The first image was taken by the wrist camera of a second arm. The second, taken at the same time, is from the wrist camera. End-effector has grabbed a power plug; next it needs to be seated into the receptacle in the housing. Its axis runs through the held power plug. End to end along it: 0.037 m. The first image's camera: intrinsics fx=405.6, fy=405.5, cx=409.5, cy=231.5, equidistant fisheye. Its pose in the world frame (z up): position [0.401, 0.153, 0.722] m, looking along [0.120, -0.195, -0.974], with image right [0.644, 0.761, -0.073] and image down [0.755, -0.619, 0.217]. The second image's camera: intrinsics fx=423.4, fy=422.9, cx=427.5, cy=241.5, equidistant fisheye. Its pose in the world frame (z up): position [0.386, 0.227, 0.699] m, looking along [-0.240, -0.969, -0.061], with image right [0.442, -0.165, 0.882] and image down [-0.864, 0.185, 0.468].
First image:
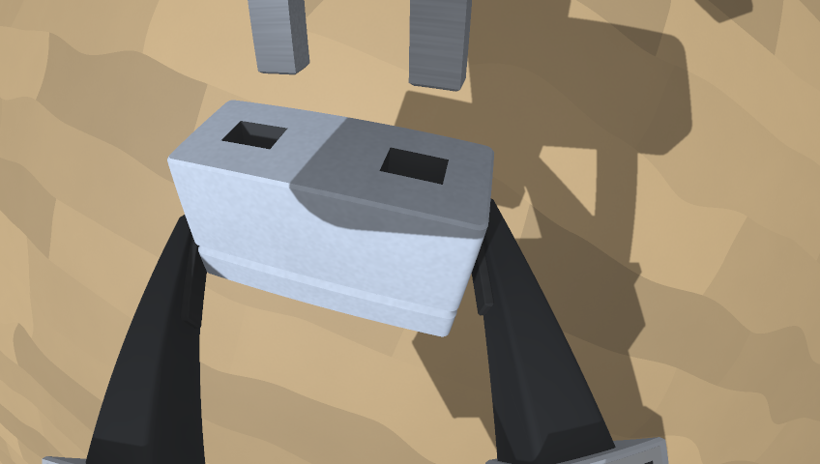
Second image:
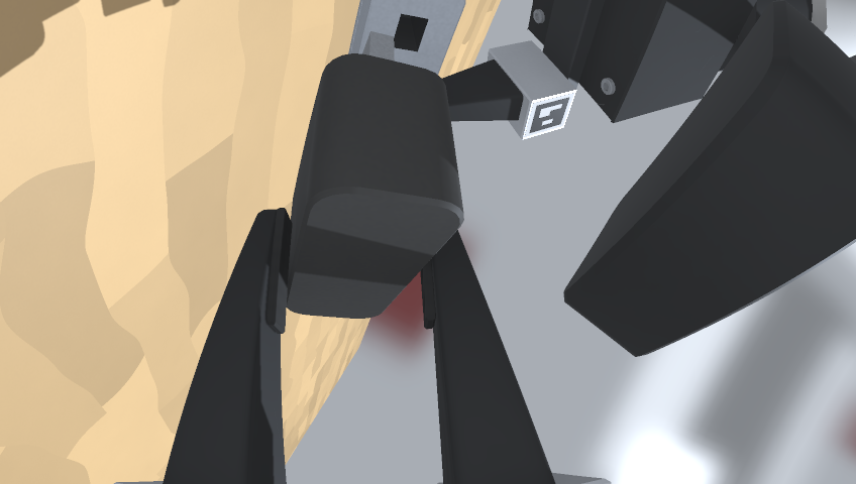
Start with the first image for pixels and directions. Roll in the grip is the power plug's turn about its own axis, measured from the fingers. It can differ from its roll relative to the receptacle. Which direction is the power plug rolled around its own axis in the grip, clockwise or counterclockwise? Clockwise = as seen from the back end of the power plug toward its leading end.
Clockwise
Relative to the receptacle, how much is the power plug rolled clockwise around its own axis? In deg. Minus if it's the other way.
+5
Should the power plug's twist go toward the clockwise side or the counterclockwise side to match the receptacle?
counterclockwise
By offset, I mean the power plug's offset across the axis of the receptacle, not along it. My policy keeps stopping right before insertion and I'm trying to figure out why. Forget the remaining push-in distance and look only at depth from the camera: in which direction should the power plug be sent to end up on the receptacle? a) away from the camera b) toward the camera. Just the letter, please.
b
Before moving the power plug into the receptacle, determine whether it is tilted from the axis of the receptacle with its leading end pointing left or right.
Right
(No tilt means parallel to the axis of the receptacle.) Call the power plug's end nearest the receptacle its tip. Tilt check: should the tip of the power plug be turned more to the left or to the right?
left
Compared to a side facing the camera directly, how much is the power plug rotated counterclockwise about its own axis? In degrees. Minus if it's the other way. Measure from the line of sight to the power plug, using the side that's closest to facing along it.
-24
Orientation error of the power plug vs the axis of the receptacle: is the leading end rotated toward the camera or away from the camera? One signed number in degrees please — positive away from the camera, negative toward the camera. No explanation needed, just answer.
-3
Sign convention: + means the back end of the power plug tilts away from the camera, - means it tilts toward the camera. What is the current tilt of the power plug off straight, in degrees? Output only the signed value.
+3
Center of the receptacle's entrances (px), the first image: (330, 147)
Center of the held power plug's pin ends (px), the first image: (355, 75)
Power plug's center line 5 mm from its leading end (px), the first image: (353, 39)
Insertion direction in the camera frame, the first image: [-0.11, 0.70, 0.71]
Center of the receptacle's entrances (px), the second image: (395, 78)
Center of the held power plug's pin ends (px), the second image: (359, 91)
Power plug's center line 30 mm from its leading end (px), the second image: (355, 230)
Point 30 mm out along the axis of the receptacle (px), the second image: (409, 189)
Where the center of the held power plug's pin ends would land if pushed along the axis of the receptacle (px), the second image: (359, 71)
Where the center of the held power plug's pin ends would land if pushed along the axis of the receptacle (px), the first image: (353, 119)
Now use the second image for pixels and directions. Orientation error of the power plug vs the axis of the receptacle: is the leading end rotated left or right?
Right
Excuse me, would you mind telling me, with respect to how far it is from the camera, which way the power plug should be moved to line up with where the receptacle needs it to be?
Farther from the camera
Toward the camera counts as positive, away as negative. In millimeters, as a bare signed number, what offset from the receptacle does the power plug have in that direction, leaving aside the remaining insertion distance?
2.6
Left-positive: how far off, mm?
7.2 mm
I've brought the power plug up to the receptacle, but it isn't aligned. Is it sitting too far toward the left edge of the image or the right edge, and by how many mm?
The left edge, 7.2 mm
